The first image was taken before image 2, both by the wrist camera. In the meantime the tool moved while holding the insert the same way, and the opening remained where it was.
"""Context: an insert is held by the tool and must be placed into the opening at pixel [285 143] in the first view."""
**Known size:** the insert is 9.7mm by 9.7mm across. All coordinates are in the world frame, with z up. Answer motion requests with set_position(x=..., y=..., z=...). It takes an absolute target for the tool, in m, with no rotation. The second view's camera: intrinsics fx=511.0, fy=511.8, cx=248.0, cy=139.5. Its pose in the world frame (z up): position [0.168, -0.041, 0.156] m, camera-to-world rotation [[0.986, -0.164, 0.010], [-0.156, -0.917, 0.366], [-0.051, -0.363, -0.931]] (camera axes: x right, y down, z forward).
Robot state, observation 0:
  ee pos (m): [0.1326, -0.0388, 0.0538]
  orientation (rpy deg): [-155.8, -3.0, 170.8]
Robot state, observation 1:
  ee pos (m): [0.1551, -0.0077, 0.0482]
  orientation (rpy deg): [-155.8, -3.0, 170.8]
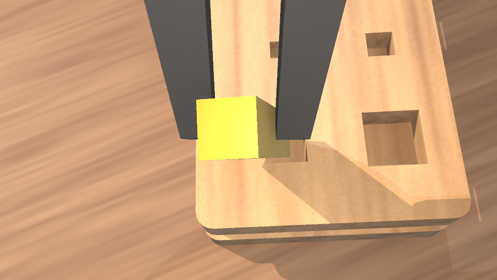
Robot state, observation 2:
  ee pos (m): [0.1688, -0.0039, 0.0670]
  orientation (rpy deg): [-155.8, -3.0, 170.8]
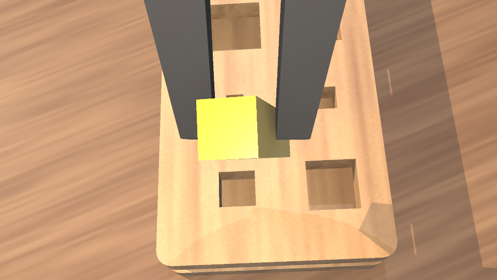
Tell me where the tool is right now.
[0.1688, -0.0039, 0.0670]
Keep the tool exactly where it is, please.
set_position(x=0.1688, y=-0.0039, z=0.0670)
